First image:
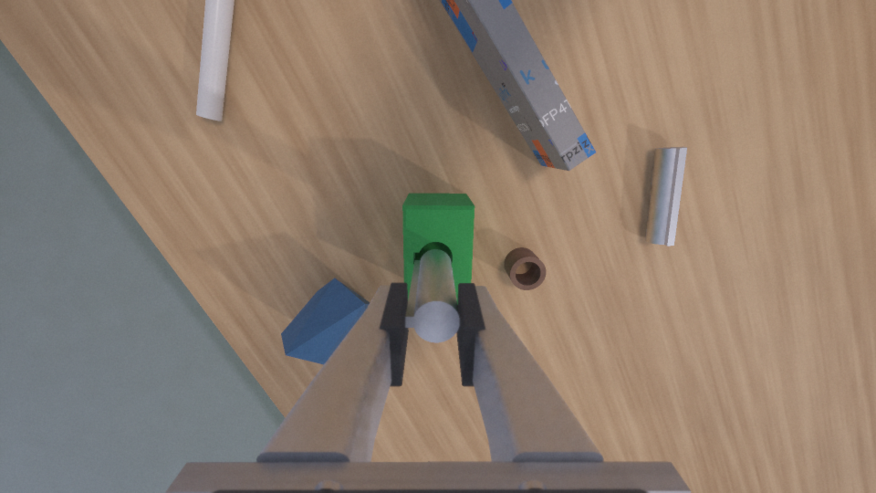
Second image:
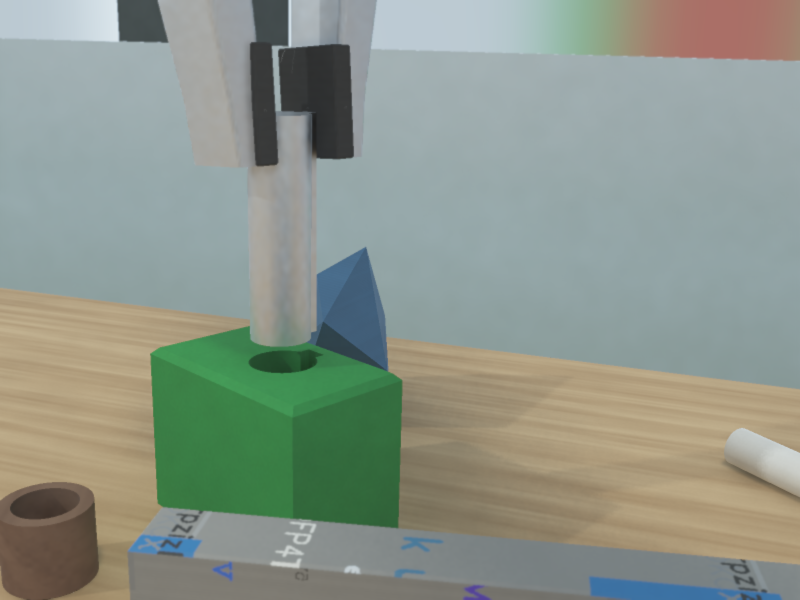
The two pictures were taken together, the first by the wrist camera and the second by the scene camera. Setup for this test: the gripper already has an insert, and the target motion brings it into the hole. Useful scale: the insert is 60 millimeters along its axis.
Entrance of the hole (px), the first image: [435, 258]
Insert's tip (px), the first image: [435, 264]
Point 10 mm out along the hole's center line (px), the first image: [435, 264]
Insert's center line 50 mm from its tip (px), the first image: [436, 309]
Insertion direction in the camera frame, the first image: [-0.01, -0.29, 0.96]
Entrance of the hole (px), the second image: [283, 361]
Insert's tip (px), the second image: [280, 337]
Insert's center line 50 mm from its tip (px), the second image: [279, 151]
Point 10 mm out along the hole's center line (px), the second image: [282, 326]
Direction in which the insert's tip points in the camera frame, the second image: [-0.03, 0.96, 0.27]
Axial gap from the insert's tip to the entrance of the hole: 6.7 mm
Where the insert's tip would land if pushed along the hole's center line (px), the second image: [281, 360]
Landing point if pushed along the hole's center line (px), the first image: [435, 259]

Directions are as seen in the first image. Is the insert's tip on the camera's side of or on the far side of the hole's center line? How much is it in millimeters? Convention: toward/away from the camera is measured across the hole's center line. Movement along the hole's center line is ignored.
Far side, 0.9 mm

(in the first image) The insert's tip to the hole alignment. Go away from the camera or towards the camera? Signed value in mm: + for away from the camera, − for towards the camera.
-0.9

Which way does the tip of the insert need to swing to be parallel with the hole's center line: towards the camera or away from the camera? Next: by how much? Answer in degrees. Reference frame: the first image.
0°

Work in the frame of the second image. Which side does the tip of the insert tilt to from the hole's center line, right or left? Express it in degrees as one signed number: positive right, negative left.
0
